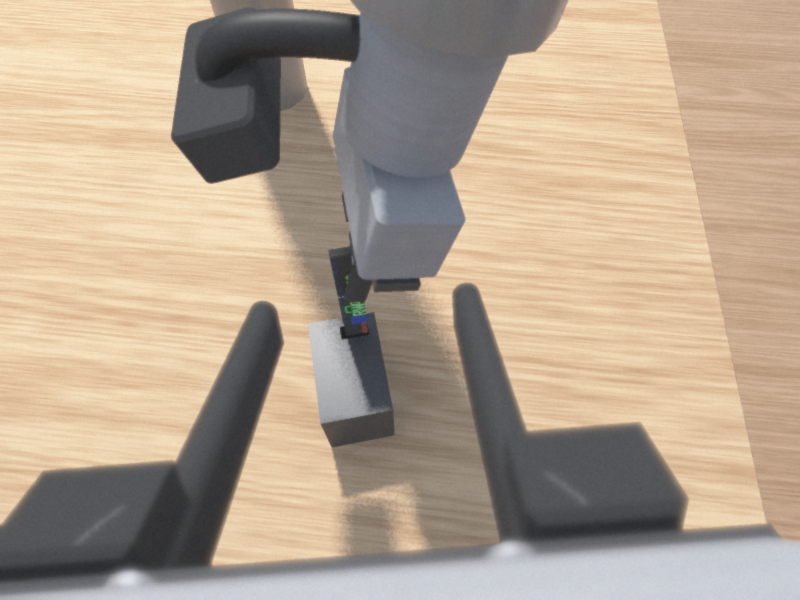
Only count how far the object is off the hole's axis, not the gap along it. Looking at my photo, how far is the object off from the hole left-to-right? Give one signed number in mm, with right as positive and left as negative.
+1 mm

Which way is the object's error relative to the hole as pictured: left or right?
Right
